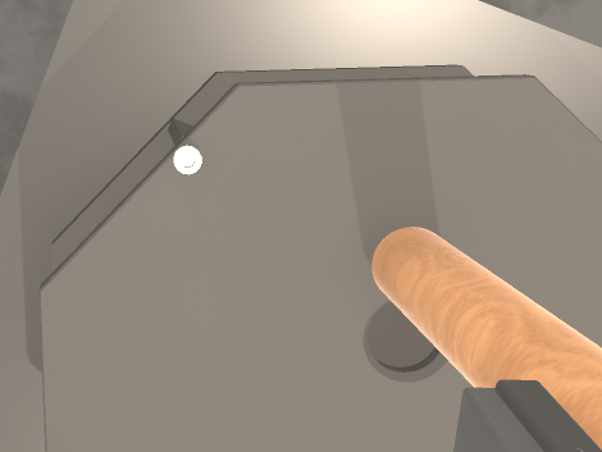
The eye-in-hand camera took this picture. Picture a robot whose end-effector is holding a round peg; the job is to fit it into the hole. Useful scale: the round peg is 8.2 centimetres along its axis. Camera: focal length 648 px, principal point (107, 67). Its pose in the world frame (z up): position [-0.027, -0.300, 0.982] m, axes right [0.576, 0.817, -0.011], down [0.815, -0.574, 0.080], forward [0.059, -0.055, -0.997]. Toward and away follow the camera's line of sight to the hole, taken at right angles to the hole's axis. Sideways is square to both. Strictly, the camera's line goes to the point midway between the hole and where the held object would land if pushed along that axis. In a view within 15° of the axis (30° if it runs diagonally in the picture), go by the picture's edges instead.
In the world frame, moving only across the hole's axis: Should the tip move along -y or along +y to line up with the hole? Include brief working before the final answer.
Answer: Move toward the bottom of the picture ≈ 10.6 mm, along [0.19, -0.98, 0.00]
Move to the far side ≈ 12.5 mm, along [0.98, 0.19, 0.00]
y: 10.6 × -0.98 + 12.5 × 0.19 = -8.0 mm
Answer: -y
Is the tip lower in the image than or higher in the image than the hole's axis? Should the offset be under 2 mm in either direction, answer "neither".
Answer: higher
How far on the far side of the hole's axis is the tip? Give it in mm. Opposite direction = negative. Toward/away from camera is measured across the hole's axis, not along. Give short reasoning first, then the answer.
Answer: Tip at (408, 262), hole at (408, 338)
Gap along the axis ≈ 2.3 mm
Pushed straight in, it lands at (403, 258)
Its miss has a component of 62.0 px to the near side
Scale that way ≈ 4.95 px/mm
Offset = 62.0 / 4.95 = 12.5 mm
Answer: -12.5
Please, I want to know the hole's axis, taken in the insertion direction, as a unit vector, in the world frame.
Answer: [0.00, 0.00, -1.00]
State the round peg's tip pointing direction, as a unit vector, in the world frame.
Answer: [0.00, 0.00, -1.00]
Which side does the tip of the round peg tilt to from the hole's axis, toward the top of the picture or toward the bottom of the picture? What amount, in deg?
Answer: 0 degrees
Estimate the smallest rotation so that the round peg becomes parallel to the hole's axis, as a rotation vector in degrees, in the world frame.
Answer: [0, 0, 0]
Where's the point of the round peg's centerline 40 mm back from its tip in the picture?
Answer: (546, 380)
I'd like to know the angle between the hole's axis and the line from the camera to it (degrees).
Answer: 35 degrees
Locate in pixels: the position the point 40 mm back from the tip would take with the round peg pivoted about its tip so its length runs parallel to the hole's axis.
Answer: (547, 379)
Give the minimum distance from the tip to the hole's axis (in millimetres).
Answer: 16.4 mm
